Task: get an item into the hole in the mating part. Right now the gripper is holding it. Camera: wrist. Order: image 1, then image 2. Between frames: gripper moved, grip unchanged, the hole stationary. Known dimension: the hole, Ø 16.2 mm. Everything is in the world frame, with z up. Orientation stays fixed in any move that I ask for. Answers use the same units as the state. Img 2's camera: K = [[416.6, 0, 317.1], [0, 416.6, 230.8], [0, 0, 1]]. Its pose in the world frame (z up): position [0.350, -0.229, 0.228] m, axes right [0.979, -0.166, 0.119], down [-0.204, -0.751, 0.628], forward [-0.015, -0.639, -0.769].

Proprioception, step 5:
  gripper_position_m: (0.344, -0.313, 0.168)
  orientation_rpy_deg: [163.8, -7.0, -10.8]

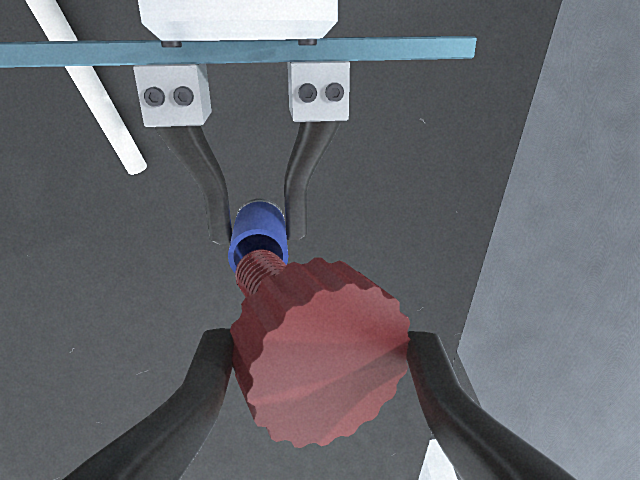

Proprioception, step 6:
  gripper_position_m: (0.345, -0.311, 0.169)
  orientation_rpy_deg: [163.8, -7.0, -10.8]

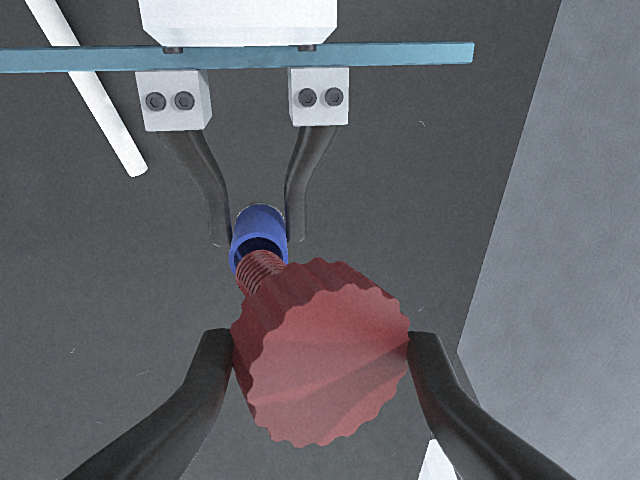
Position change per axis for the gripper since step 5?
(0.001, 0.002, 0.001)
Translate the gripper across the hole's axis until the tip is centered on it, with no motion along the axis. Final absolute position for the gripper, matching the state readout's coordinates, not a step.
(0.345, -0.309, 0.168)
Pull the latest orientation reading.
[163.8, -7.0, -10.8]
